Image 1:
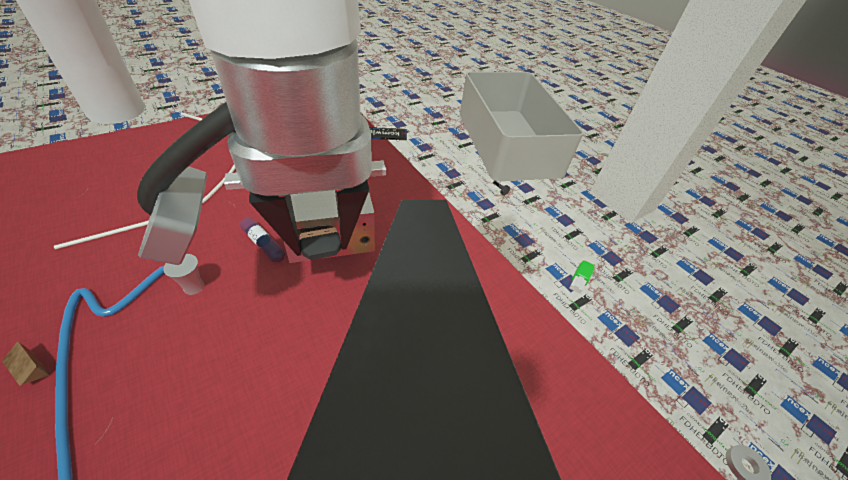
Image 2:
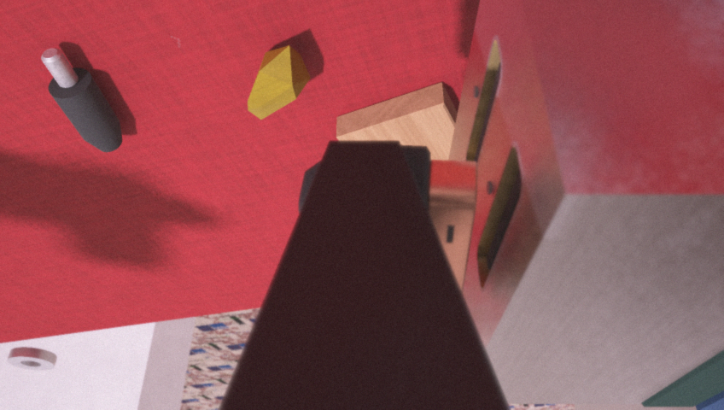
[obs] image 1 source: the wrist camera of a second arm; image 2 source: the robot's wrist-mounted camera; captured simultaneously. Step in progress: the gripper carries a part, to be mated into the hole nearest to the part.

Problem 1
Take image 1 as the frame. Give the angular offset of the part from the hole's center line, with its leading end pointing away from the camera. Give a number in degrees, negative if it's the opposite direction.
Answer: -6
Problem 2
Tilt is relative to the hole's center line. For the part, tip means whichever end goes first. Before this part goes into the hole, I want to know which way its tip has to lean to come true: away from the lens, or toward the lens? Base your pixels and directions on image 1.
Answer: Away from the lens
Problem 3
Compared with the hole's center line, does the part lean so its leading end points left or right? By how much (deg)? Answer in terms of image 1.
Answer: left, 5°
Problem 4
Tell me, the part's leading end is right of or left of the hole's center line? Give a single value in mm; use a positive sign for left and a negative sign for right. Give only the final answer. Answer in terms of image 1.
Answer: -2.9
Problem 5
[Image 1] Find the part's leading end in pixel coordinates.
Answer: (318, 232)
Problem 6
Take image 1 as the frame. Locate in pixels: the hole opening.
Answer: (314, 230)
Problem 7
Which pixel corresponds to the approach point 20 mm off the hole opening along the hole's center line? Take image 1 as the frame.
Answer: (316, 247)
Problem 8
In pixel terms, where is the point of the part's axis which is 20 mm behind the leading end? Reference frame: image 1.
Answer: (322, 251)
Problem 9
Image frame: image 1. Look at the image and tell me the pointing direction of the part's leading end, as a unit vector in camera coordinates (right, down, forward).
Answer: [-0.32, -0.78, 0.54]
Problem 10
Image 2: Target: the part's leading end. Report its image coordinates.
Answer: (468, 236)
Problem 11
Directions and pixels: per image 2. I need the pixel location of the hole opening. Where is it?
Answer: (496, 225)
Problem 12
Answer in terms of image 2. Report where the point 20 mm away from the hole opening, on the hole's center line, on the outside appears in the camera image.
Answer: (356, 225)
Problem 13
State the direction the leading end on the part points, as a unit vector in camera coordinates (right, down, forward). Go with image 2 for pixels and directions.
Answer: [0.99, 0.06, -0.13]
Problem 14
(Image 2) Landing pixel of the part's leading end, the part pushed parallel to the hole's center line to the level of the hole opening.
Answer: (492, 236)
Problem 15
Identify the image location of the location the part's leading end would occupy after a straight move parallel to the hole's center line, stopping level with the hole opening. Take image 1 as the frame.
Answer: (318, 229)
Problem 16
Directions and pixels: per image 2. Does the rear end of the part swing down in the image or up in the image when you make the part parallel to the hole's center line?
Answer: down
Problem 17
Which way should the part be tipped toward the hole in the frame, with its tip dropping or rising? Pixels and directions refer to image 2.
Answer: rising
